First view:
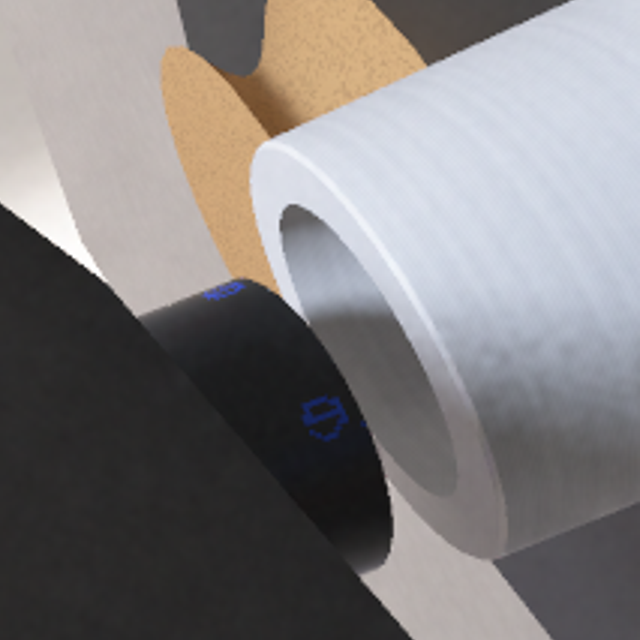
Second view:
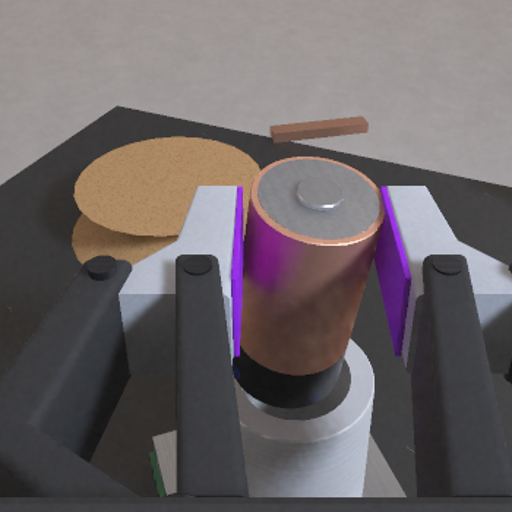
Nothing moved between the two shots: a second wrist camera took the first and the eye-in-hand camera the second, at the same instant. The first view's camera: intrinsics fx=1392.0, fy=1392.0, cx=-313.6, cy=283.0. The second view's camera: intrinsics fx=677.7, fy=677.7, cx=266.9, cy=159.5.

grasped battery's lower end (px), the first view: (301, 421)
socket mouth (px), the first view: (362, 348)
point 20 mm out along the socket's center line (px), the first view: (137, 446)
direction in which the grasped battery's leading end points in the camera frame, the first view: [0.93, -0.36, -0.01]
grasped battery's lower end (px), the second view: (284, 359)
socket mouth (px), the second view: (295, 374)
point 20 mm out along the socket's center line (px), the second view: (297, 311)
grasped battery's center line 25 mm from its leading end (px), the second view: (299, 286)
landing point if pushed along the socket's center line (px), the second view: (284, 381)
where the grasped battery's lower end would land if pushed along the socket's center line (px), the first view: (384, 385)
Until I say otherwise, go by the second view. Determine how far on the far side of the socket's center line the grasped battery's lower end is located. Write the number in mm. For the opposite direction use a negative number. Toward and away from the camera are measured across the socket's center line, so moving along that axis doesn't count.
-2.3
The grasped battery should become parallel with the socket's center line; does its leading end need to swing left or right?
right
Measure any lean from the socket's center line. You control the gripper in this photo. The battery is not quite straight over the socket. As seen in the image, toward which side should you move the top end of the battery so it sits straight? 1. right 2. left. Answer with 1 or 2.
2
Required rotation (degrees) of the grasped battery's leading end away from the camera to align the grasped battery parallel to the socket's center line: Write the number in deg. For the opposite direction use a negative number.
-6
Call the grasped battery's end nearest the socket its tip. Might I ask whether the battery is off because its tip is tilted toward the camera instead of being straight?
No
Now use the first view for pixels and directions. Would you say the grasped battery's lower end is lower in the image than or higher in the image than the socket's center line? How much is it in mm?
lower, 3.5 mm
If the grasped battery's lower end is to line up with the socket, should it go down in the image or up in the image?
up
